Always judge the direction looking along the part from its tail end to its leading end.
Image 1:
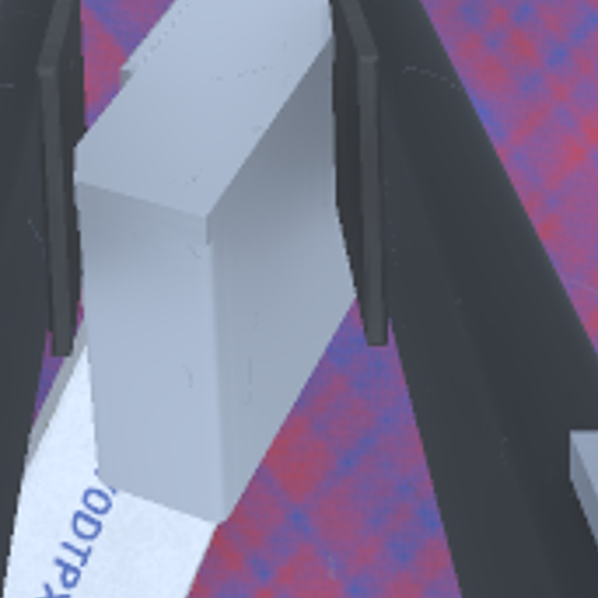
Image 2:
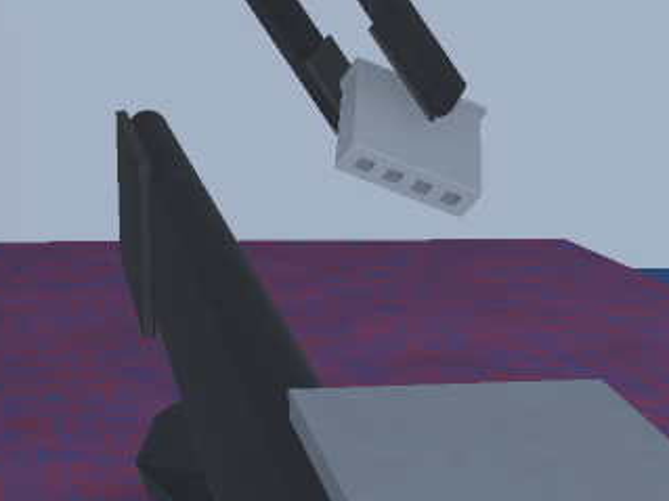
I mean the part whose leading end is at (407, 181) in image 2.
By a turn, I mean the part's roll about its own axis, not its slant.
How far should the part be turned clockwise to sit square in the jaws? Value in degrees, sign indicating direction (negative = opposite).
-26
